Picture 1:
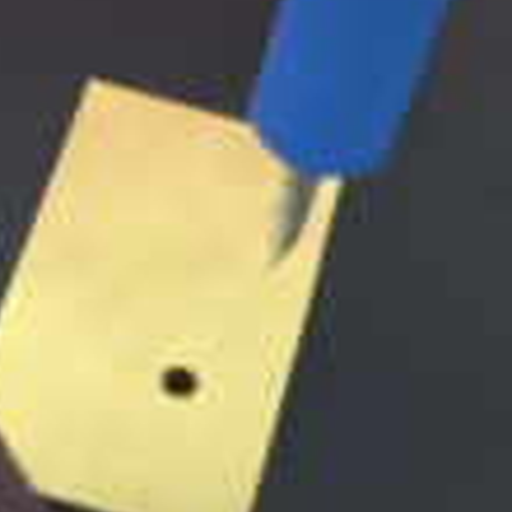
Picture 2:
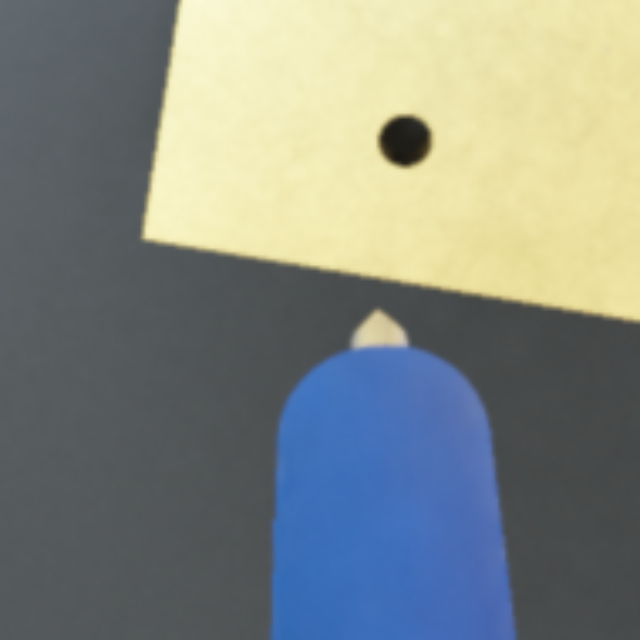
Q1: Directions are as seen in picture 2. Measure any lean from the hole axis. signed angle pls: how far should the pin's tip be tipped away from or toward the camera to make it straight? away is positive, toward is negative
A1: +3°
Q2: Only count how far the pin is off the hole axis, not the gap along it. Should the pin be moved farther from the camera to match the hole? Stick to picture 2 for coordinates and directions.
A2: No
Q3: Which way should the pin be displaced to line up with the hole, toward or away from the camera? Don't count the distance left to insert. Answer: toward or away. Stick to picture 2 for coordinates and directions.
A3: toward
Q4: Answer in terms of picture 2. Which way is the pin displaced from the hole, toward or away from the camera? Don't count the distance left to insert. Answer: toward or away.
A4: away
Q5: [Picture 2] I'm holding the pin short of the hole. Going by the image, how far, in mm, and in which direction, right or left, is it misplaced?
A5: 2.8 mm, left
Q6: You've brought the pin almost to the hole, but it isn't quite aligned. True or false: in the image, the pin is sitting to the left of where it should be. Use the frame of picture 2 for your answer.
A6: True
